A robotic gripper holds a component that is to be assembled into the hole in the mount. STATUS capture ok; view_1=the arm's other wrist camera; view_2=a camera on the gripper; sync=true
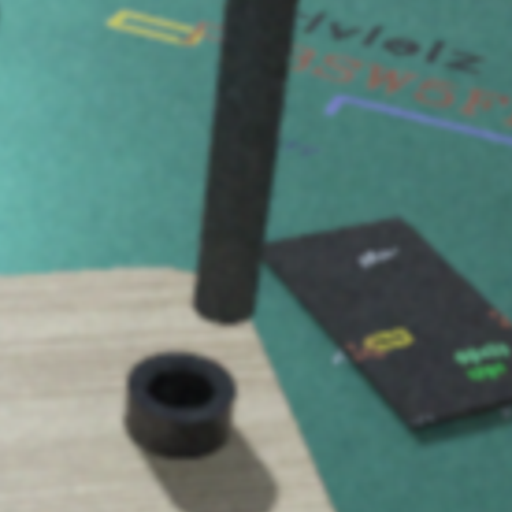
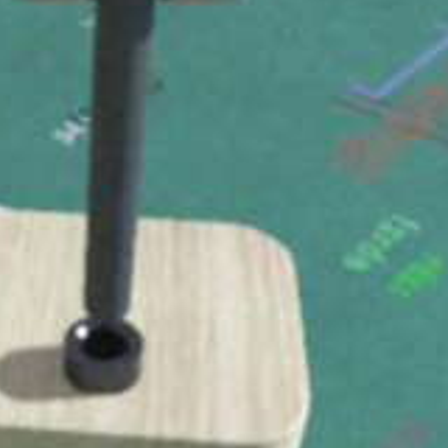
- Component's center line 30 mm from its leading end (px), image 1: [259, 15]
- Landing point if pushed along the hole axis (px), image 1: [214, 381]

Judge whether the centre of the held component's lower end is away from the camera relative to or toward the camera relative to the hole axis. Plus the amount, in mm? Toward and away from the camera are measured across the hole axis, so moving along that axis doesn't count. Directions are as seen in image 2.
Toward, 3.5 mm

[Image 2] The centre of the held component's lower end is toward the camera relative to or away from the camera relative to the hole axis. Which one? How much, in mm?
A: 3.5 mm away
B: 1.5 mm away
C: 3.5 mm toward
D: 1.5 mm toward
C
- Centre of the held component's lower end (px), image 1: [223, 307]
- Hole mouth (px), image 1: [181, 384]
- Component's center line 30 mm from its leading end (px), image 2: [119, 96]

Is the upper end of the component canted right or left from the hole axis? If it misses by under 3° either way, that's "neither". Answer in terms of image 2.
neither
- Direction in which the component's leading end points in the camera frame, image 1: [-0.07, 0.78, 0.62]
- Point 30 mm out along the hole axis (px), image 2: [114, 151]
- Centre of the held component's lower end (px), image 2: [106, 306]
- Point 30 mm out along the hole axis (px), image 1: [210, 116]

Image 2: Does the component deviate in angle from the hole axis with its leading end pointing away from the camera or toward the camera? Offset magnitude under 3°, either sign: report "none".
none
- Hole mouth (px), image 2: [103, 341]
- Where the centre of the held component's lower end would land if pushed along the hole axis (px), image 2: [103, 358]
